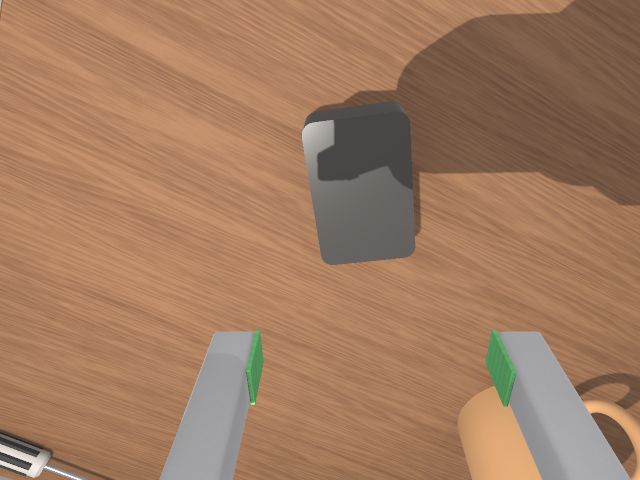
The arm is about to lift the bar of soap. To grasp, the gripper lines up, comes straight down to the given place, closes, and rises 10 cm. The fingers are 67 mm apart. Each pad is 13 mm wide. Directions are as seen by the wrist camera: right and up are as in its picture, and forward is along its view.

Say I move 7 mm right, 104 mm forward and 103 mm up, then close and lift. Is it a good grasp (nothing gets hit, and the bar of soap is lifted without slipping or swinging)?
No.

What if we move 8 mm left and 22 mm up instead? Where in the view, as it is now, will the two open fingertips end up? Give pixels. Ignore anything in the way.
[235, 271] and [461, 270]

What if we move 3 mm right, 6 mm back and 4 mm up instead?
[269, 336] and [506, 336]
